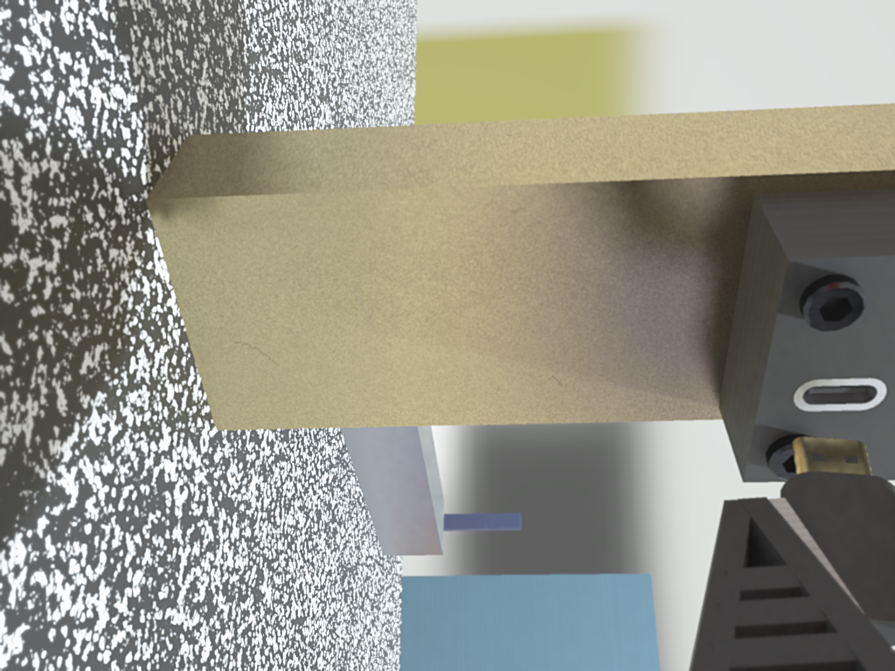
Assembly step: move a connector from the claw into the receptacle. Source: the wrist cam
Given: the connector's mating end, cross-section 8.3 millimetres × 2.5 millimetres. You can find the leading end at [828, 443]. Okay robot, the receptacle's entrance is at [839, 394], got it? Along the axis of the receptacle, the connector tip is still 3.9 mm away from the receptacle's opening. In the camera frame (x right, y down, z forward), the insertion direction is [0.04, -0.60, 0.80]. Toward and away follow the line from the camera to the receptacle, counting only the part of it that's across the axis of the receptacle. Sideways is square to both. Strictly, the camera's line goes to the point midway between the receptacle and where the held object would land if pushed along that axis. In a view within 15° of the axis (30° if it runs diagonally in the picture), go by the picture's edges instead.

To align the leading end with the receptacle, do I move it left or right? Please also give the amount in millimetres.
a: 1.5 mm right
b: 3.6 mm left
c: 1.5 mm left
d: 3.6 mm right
d

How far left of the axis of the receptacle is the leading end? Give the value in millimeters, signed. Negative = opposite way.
3.6

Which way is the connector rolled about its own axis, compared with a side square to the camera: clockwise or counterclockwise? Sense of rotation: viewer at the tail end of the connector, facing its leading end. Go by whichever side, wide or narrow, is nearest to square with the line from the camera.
clockwise

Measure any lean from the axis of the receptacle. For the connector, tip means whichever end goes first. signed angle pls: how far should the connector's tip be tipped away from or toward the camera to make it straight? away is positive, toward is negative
+2°

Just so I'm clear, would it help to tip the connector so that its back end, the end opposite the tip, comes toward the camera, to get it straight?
Yes

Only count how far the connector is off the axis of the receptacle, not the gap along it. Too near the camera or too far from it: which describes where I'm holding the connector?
Too far from it.

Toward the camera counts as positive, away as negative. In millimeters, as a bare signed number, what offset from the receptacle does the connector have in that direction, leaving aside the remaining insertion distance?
-3.1

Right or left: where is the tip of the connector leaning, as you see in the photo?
right
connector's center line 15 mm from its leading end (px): [848, 550]
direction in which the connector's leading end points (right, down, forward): [0.16, -0.69, 0.71]
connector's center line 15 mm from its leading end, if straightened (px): [872, 541]
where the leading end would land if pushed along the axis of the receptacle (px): [818, 421]
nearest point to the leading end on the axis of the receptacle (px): [850, 416]
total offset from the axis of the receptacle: 4.7 mm
